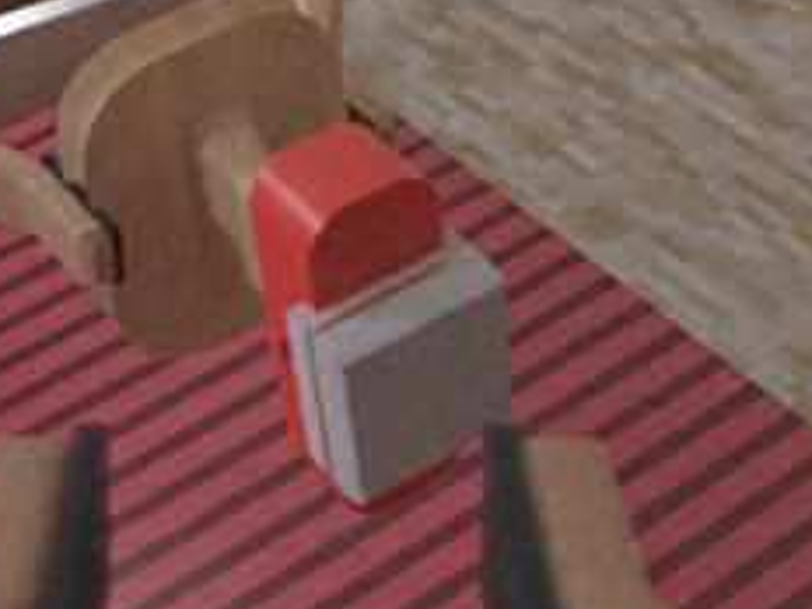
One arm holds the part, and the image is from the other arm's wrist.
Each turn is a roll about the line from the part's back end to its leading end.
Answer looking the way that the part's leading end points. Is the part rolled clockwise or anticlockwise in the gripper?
clockwise
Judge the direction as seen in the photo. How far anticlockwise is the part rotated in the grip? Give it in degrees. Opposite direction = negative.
5
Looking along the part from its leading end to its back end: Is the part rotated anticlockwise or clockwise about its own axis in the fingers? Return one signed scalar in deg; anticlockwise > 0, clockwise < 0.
5
